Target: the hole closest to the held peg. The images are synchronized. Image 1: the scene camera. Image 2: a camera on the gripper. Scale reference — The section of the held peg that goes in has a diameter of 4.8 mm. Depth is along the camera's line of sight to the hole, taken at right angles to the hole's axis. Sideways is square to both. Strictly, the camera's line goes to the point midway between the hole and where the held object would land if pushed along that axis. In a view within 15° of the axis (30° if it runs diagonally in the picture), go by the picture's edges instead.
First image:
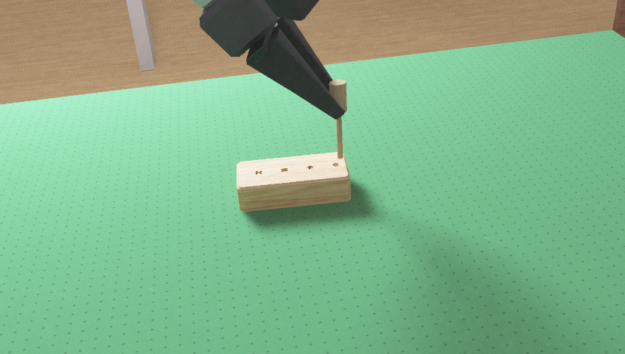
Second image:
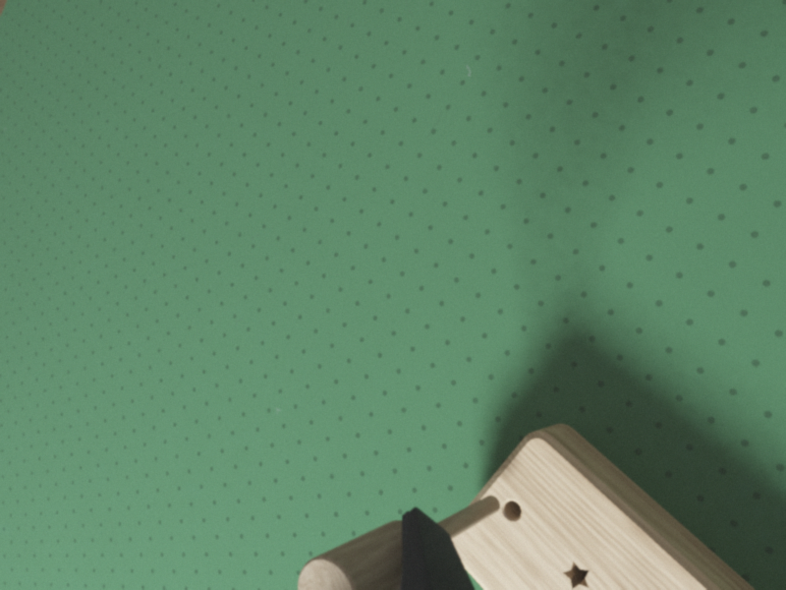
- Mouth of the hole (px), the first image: (335, 164)
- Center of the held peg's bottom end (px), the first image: (340, 157)
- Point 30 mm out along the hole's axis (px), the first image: (334, 134)
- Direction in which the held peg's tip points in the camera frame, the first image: [0.05, 0.89, 0.46]
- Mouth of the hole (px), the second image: (512, 510)
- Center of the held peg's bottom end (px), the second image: (491, 504)
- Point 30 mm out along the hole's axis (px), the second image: (468, 536)
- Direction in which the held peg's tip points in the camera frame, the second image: [0.56, 0.03, 0.83]
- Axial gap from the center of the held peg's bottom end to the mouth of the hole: 6.6 mm
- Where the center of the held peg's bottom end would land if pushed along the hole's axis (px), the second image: (500, 499)
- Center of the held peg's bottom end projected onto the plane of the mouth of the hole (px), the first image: (340, 164)
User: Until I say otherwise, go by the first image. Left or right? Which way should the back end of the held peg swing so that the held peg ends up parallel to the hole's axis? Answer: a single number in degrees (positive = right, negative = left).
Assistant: -1
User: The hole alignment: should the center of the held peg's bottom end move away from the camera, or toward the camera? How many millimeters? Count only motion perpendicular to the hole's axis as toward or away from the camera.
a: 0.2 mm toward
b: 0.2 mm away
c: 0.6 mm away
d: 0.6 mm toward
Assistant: d
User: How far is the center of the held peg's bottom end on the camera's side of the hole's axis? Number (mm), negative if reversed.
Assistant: -0.6
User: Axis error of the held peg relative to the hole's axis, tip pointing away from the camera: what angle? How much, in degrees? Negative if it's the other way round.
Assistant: -5
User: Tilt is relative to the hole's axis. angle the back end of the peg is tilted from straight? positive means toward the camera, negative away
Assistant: -5°
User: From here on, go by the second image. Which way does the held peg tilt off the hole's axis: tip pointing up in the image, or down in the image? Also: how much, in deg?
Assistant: 0°
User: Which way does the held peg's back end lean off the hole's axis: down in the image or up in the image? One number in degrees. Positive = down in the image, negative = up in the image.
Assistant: 0
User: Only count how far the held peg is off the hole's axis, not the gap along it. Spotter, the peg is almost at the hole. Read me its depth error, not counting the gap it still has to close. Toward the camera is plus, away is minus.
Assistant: -1.4 mm
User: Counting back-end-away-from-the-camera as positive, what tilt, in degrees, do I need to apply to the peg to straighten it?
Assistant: -5 degrees
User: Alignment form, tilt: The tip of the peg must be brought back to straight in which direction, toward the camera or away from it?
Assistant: The tip must be brought back 5° away from the camera.
